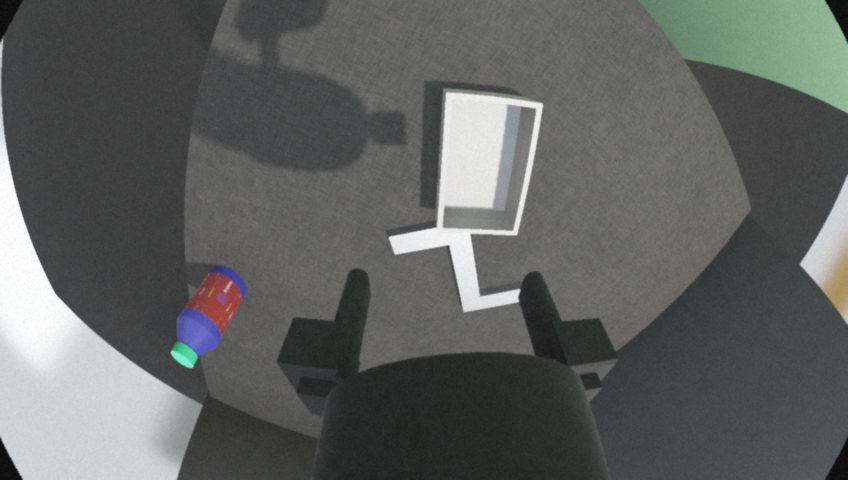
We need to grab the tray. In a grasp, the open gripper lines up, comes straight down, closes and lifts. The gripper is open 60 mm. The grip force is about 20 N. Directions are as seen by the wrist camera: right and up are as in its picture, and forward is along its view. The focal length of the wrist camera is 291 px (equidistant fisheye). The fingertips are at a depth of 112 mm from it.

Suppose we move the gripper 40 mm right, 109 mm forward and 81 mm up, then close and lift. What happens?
A finger hits the tray on the way in.

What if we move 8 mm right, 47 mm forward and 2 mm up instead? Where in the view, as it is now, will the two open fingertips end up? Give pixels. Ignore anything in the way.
(399, 268) and (507, 269)

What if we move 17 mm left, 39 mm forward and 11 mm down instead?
(353, 293) and (466, 296)
